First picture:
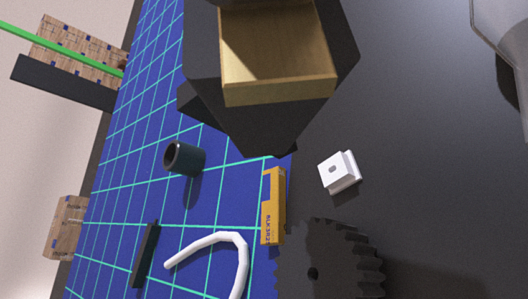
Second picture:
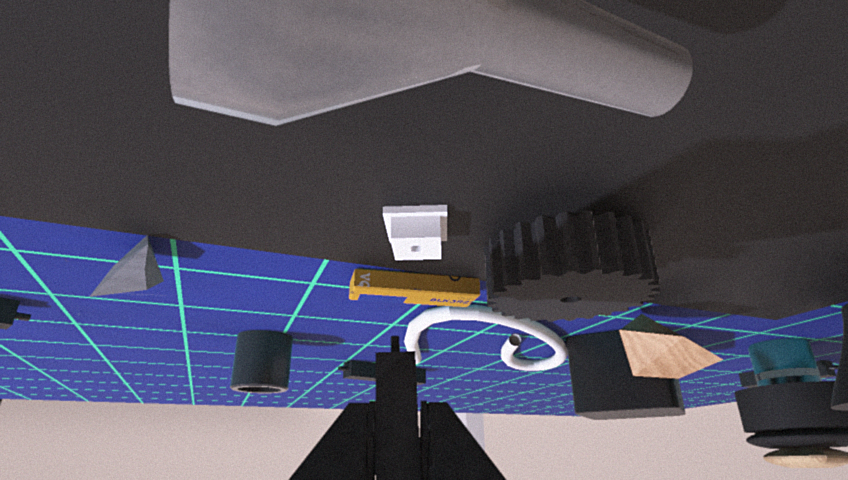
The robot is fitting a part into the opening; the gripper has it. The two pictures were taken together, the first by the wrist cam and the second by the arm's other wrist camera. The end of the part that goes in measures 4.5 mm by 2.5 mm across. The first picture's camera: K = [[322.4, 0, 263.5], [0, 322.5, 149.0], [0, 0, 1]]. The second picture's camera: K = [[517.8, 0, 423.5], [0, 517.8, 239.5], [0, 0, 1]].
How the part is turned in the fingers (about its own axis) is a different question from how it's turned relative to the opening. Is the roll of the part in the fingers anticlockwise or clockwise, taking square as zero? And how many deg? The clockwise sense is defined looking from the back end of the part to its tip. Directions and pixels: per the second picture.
Can't tell exactly from this view: probably between 6 degrees clockwise and 23 degrees anticlockwise. A closer look or another angle would help.
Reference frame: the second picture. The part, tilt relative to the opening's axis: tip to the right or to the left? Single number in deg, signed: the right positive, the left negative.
-2
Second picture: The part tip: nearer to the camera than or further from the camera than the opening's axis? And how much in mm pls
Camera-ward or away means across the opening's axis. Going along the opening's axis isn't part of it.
Further, 3.5 mm
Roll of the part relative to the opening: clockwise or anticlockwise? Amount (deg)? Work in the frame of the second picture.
Unclear from this view: probably between 21 degrees clockwise and 8 degrees anticlockwise. A closer look or another angle would help.
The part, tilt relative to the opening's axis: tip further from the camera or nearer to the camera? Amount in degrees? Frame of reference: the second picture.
Further, 7 degrees
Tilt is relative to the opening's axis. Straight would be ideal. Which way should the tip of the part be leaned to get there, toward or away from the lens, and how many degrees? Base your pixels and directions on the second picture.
Toward the lens, 7°
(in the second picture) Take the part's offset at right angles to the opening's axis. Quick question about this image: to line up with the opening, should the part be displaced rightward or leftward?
It should be displaced rightward.
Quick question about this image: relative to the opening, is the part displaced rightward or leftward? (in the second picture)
It's displaced leftward.
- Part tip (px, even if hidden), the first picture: (293, 149)
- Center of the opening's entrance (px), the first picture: (332, 169)
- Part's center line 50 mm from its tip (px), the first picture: (220, 109)
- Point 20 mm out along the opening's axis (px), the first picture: (307, 159)
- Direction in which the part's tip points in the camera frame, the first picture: [0.63, 0.31, 0.71]
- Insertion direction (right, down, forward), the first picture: [0.73, 0.28, 0.62]
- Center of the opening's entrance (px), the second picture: (416, 249)
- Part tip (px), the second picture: (394, 338)
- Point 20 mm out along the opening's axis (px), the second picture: (417, 316)
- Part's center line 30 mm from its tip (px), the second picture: (397, 453)
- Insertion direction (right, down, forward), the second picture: [-0.01, -0.91, 0.41]
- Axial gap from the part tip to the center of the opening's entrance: 25.3 mm
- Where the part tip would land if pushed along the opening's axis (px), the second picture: (396, 253)
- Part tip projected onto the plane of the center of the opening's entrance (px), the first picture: (324, 162)
